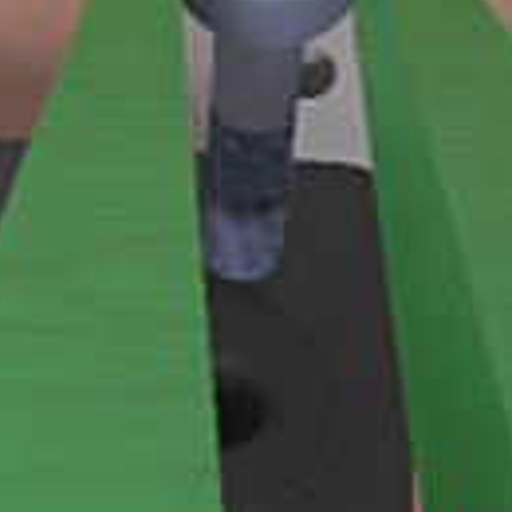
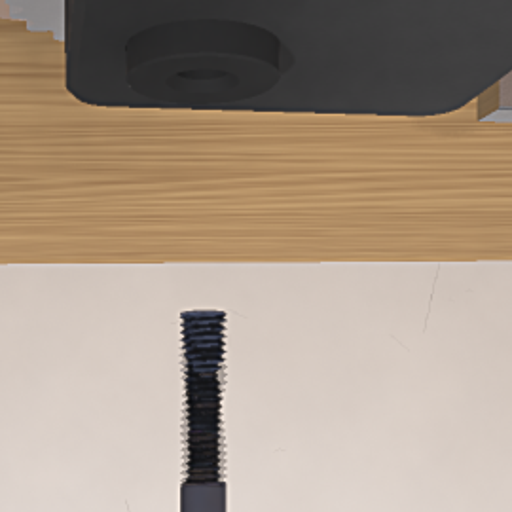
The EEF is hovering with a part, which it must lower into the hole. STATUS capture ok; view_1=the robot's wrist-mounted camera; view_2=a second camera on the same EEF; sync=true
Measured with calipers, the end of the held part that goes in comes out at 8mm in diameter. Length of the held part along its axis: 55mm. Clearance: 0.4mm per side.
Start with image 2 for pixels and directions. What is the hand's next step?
It's lined up and straight, so guide it straight in.
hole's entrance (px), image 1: [227, 402]
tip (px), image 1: [240, 245]
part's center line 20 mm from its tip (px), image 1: [250, 141]
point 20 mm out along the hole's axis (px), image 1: [235, 322]
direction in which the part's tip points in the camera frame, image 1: [-0.01, 0.62, 0.78]
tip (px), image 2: [203, 312]
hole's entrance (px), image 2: [202, 81]
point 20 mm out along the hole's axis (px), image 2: [202, 207]
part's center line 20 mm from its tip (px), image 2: [203, 434]
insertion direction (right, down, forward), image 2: [0.00, -1.00, -0.08]
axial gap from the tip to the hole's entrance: 37 mm
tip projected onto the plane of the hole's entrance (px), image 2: [203, 81]
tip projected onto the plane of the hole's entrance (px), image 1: [225, 401]
